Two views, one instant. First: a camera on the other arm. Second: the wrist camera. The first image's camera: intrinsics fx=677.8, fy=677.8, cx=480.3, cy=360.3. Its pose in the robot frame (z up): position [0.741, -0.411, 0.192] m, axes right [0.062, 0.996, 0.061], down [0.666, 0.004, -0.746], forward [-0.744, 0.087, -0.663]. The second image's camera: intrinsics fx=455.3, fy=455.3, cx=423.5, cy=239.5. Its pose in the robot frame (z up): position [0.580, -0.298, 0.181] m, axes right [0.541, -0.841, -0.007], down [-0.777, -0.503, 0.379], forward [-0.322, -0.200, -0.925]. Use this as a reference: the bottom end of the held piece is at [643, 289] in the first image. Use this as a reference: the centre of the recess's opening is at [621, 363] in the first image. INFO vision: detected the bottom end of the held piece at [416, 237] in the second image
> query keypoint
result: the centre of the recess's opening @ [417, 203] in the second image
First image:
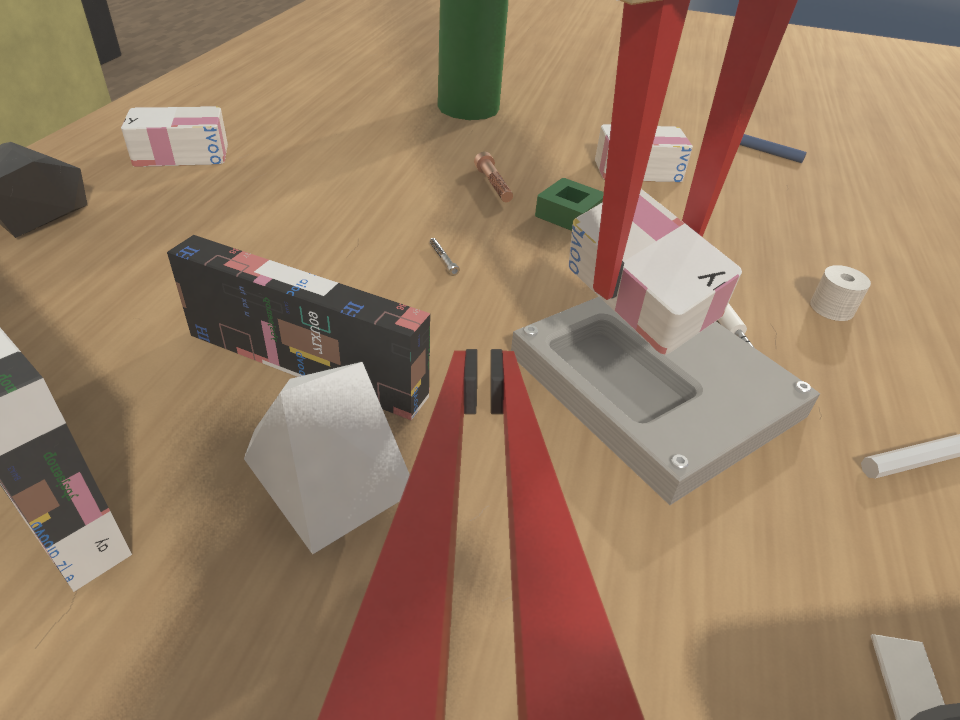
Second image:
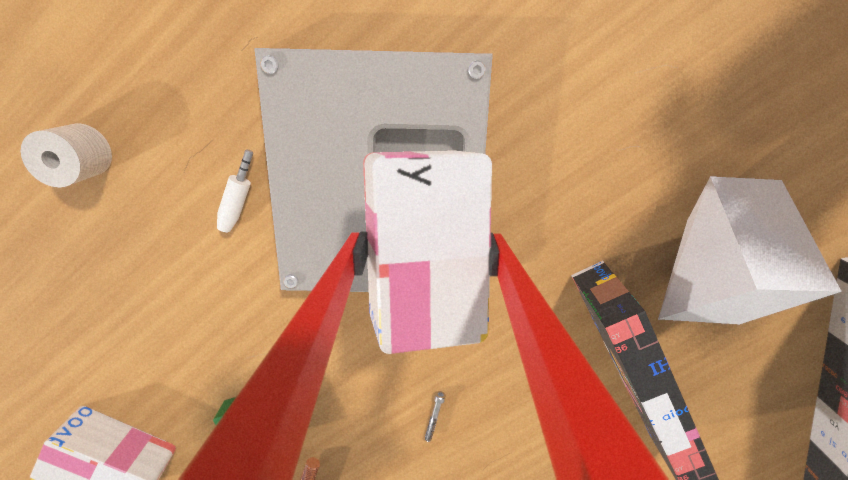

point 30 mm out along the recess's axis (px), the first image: [636, 307]
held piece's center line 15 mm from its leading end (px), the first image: [650, 263]
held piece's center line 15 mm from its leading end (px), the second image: [426, 248]
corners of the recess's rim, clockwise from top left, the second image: [372, 128], [466, 130], [458, 269], [374, 267]
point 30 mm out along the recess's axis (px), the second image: [416, 229]
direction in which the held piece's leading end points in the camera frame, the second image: [-0.23, -0.22, 0.95]
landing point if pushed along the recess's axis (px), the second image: [418, 201]
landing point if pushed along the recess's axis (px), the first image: [623, 365]
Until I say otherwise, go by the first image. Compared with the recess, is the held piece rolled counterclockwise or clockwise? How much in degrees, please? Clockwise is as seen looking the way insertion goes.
1° counterclockwise
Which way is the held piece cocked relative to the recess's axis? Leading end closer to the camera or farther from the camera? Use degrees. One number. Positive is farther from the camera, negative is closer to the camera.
16
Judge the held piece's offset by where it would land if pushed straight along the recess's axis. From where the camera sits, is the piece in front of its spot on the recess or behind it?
in front
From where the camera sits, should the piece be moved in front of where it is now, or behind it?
behind
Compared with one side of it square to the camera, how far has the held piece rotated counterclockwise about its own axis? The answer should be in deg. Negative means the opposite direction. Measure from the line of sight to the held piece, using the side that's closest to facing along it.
-36
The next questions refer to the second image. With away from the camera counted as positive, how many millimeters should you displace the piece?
1 mm
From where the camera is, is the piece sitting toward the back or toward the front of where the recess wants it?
front
